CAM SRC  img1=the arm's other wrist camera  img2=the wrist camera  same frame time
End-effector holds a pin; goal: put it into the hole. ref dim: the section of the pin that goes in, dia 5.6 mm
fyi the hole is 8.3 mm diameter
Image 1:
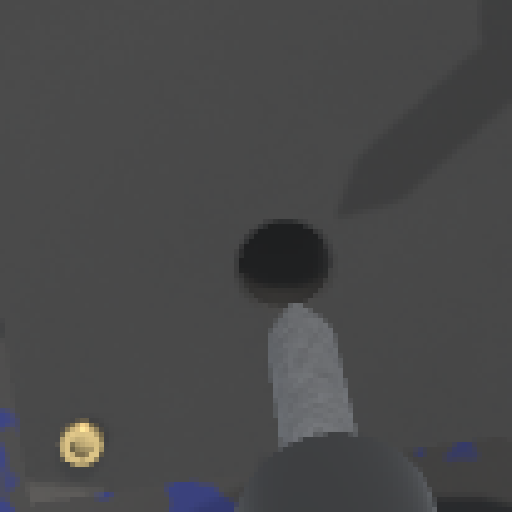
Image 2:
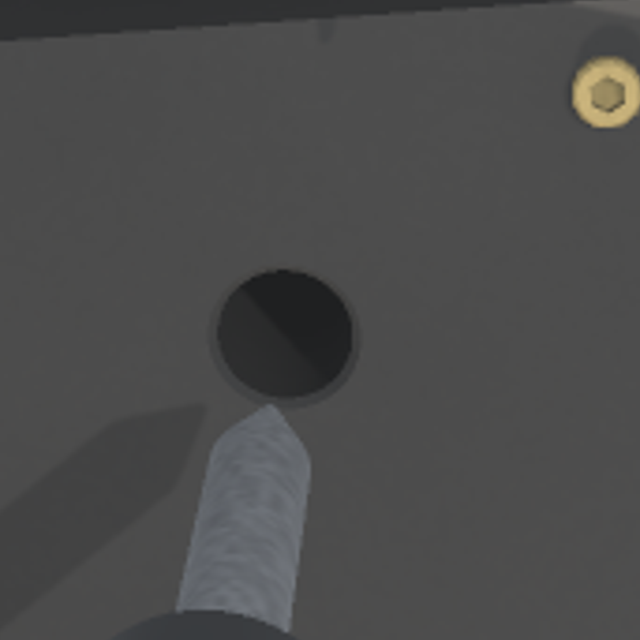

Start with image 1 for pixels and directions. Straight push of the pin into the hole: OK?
Yes. It's lined up and straight, so guide it straight in.
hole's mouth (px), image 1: (284, 266)
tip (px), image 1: (294, 306)
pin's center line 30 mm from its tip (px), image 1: (322, 459)
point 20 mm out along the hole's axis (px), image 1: (300, 354)
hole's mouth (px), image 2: (284, 337)
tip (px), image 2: (269, 411)
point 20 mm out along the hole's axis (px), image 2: (261, 462)
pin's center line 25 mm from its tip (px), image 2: (236, 599)
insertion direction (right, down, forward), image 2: [0.11, -0.24, 0.97]
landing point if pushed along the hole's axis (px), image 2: (281, 345)
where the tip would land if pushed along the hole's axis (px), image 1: (286, 261)

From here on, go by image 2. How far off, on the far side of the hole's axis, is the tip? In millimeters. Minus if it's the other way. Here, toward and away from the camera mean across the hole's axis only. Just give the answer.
1
